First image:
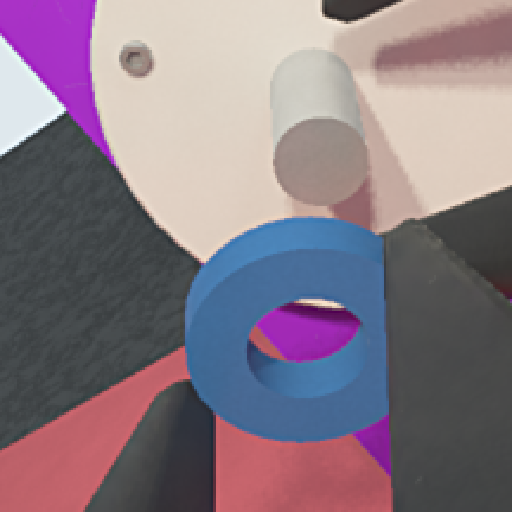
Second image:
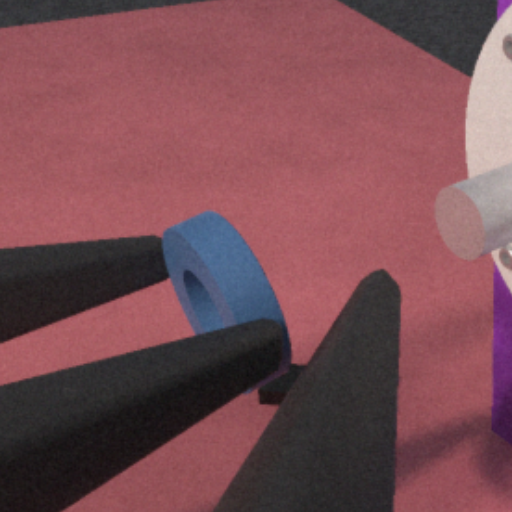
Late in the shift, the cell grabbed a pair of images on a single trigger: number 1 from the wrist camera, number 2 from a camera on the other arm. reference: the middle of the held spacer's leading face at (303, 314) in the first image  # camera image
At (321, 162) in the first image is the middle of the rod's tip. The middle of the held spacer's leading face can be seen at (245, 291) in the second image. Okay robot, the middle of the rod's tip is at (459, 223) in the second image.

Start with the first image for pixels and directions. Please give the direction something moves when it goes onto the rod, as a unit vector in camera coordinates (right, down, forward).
[-0.03, -0.42, 0.91]
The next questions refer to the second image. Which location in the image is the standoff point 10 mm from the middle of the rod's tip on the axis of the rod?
(418, 240)
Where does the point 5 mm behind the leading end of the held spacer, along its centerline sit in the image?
(218, 305)
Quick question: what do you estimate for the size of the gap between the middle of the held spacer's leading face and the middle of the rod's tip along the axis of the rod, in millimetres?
42.6 mm
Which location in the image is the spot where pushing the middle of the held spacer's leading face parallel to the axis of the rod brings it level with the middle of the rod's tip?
(440, 214)
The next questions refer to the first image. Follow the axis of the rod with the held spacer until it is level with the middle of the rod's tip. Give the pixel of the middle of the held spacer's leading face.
(293, 184)
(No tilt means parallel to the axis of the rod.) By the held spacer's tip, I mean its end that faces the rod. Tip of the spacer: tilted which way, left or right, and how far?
2° to the left
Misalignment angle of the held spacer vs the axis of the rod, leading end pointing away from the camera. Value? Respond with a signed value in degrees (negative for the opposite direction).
-8
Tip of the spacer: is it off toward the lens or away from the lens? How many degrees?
Toward the lens, 8°
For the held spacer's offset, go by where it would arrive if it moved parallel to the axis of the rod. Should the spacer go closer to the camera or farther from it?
Closer
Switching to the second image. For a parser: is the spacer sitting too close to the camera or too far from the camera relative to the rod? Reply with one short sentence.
It is too far from the camera.
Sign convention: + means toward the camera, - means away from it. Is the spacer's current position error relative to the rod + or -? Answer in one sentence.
The error is -.
